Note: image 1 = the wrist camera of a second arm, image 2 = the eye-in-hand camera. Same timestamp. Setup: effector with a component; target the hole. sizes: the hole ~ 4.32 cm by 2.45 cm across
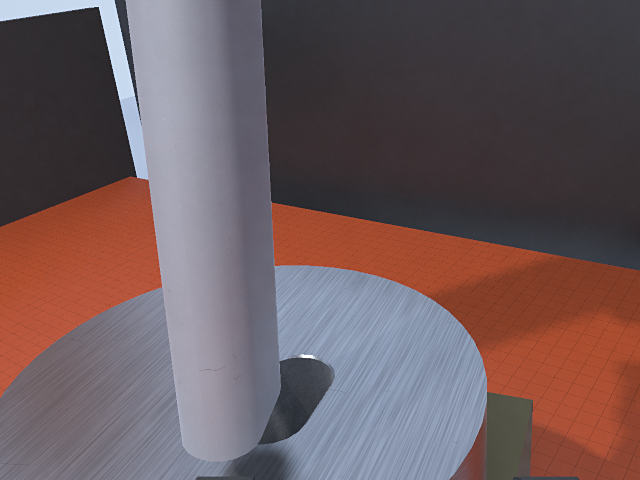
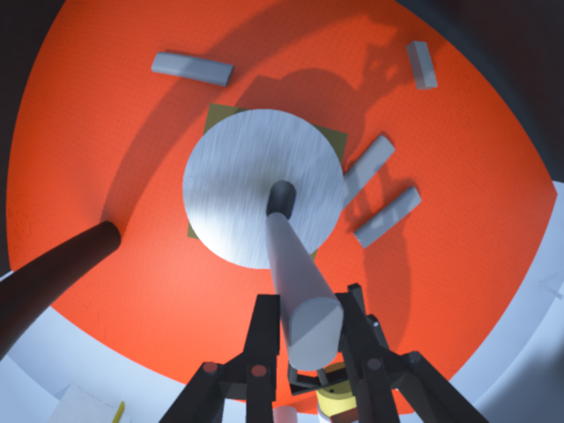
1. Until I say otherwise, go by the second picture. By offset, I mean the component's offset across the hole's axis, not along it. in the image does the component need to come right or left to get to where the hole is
right
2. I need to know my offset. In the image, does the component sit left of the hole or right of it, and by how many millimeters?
Left of it, 5.1 mm
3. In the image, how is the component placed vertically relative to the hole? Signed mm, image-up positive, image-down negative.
-25.6 mm
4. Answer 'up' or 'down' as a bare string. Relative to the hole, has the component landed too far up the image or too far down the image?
down
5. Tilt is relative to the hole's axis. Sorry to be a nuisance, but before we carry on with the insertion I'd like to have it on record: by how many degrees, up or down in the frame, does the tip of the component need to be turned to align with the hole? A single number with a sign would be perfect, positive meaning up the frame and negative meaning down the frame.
+2°
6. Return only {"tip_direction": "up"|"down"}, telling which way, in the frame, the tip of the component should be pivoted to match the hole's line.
{"tip_direction": "up"}
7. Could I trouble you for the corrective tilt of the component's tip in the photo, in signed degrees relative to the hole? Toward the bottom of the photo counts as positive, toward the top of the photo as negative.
-2°
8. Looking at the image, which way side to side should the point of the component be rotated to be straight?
Right
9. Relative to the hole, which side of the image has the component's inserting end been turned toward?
Left
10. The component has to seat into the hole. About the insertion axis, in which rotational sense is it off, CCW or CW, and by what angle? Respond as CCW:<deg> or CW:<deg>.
CCW:13
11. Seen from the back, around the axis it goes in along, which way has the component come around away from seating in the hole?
Counterclockwise
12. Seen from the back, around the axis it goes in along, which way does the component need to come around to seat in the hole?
Clockwise
